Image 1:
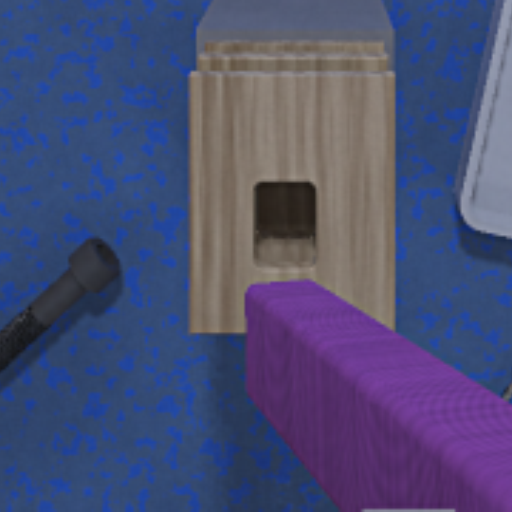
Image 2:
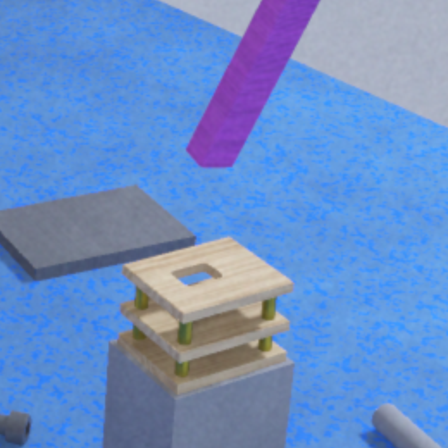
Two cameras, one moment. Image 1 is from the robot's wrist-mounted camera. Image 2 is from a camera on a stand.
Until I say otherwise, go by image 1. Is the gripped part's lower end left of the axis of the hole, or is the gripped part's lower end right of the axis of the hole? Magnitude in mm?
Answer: Right, 0.7 mm

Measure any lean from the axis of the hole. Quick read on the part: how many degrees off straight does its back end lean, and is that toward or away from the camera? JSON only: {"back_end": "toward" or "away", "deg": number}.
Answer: {"back_end": "toward", "deg": 14}

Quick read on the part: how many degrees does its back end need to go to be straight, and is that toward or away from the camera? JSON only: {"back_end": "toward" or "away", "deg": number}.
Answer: {"back_end": "away", "deg": 14}

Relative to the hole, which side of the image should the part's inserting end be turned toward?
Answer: Right

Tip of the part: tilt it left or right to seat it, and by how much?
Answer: Right by 14°
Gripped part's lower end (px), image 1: [282, 338]
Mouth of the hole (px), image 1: [285, 226]
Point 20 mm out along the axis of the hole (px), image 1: [282, 270]
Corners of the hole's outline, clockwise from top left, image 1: [253, 182], [316, 182], [316, 269], [253, 269]
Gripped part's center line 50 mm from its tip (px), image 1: [404, 448]
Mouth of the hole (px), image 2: [196, 273]
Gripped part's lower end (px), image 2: [209, 157]
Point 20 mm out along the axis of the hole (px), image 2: [200, 223]
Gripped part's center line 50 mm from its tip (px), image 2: [271, 37]
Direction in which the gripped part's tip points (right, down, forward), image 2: [-0.33, 0.81, 0.49]
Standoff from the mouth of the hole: 45.5 mm
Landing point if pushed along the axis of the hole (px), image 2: [199, 274]
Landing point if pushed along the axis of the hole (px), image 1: [289, 222]

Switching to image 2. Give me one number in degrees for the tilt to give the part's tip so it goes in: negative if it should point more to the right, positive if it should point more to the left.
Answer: -20°

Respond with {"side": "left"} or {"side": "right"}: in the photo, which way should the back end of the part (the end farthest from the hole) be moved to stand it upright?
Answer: {"side": "left"}
